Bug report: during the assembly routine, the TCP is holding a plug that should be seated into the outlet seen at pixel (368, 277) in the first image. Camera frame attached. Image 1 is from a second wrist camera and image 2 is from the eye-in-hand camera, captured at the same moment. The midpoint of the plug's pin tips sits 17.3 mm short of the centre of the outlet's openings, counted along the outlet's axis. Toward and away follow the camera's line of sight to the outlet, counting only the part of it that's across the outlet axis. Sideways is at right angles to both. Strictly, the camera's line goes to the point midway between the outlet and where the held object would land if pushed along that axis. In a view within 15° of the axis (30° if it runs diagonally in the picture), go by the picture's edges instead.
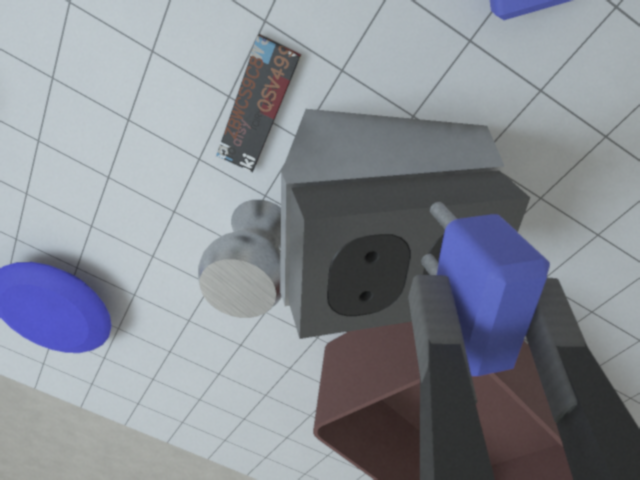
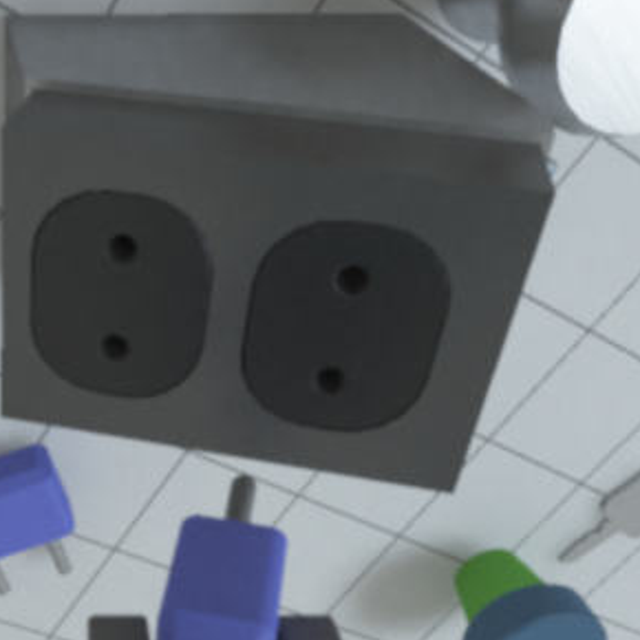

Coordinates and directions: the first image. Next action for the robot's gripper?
Move the plug 25 mm left and 20 mm away from the camera. Then guide it straight in.
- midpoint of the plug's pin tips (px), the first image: [431, 234]
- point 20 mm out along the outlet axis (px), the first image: [388, 315]
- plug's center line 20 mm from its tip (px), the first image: [463, 273]
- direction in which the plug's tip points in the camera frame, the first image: [-0.25, -0.55, 0.79]
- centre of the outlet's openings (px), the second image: [340, 332]
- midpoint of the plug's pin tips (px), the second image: [237, 525]
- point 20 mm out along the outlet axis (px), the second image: [335, 395]
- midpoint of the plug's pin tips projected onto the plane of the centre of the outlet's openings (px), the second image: [248, 468]
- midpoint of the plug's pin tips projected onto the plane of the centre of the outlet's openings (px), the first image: [409, 204]
